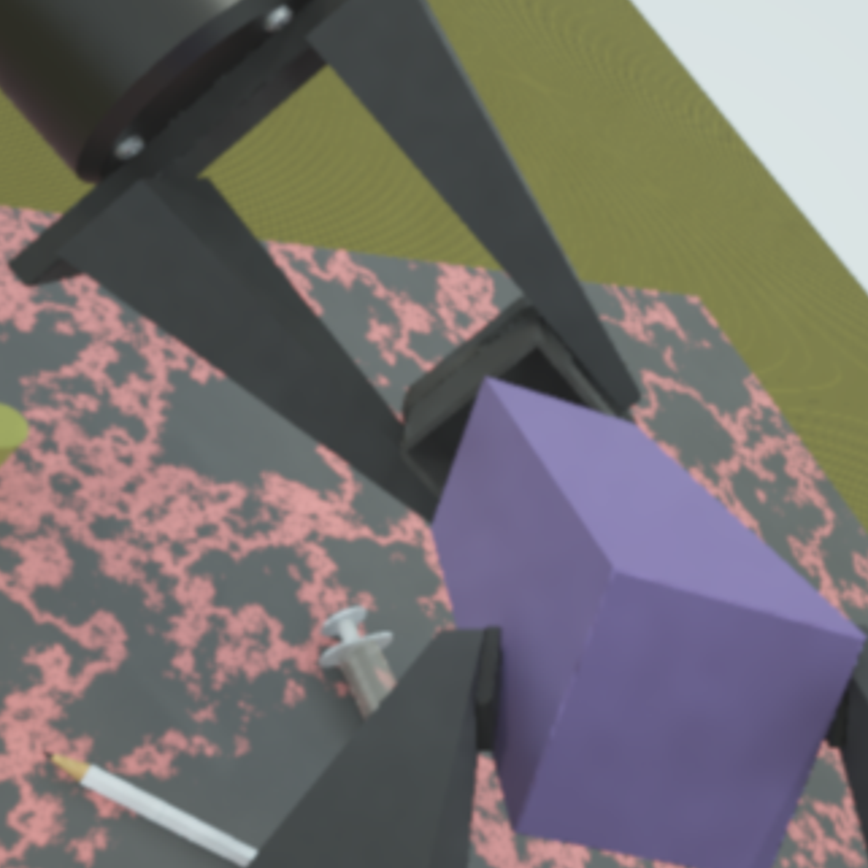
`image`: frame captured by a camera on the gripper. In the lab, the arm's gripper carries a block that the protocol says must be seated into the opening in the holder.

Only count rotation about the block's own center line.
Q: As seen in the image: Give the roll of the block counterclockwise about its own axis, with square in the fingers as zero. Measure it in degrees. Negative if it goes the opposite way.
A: -21

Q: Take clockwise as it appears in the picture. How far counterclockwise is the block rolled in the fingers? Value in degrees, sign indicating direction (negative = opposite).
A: -21

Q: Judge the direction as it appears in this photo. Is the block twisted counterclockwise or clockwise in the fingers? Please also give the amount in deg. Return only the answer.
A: Clockwise, 21°

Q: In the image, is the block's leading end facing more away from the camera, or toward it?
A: Away
